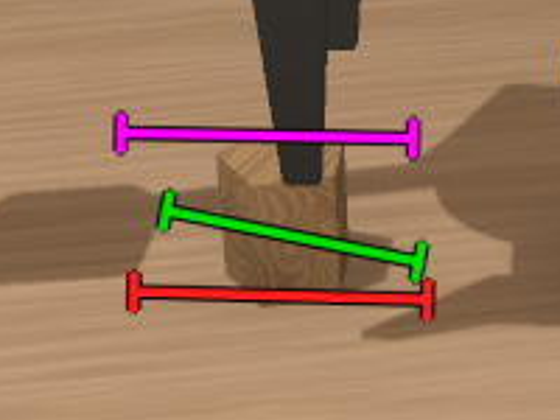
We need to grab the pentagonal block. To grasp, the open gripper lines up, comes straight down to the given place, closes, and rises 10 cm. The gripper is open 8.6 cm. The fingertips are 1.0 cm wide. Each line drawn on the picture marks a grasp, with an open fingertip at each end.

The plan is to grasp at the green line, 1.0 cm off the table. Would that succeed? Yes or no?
Yes
